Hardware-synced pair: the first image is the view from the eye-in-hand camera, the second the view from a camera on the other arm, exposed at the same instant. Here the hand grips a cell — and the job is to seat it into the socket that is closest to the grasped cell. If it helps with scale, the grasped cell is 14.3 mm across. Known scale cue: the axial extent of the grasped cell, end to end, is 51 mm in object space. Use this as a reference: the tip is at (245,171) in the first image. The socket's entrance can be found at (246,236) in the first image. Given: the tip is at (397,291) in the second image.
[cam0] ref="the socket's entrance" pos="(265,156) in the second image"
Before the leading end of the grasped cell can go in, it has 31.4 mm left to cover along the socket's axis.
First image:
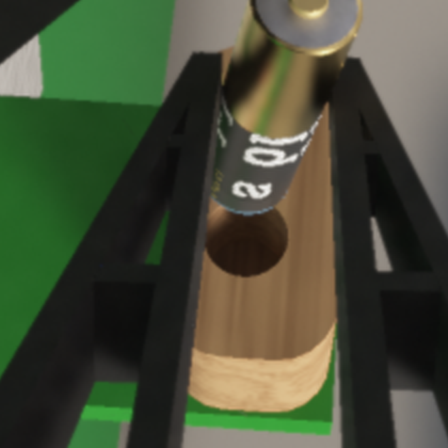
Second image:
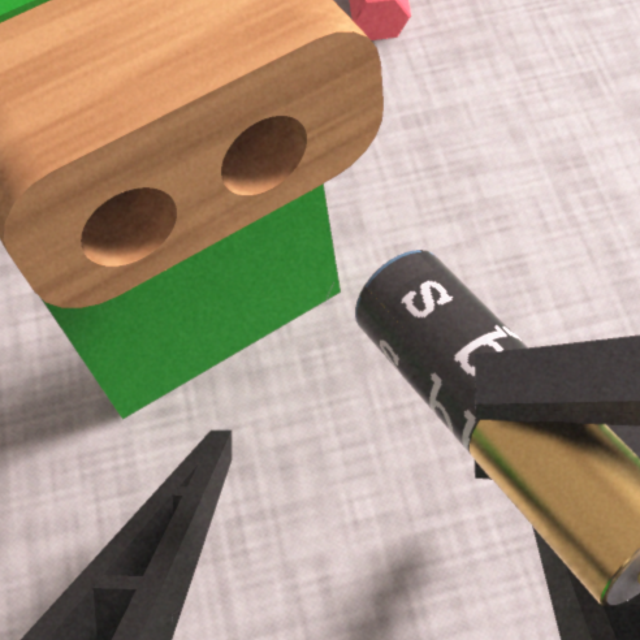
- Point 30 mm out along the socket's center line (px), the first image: (246,159)
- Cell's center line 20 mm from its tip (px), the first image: (267,112)
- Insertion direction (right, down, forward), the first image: [-0.04, 0.57, 0.82]
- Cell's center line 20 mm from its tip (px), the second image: (486,386)
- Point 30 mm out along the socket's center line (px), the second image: (376,294)
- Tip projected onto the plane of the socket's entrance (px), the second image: (279,148)
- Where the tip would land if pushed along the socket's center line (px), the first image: (245,250)
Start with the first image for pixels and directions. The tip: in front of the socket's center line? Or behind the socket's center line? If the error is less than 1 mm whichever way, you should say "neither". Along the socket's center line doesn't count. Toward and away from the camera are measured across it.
In front
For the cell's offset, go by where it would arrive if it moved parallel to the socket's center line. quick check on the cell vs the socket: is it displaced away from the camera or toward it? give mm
toward the camera, 2.6 mm
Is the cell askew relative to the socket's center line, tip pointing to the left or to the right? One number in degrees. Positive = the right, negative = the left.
-9
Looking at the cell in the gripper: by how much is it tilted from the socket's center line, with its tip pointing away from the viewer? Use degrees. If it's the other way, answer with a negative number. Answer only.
1
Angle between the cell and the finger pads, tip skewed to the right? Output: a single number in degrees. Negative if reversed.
-9
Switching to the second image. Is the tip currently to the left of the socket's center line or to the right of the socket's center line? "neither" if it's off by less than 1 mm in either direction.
Right
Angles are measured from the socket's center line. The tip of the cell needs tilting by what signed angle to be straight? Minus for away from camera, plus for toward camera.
+8°
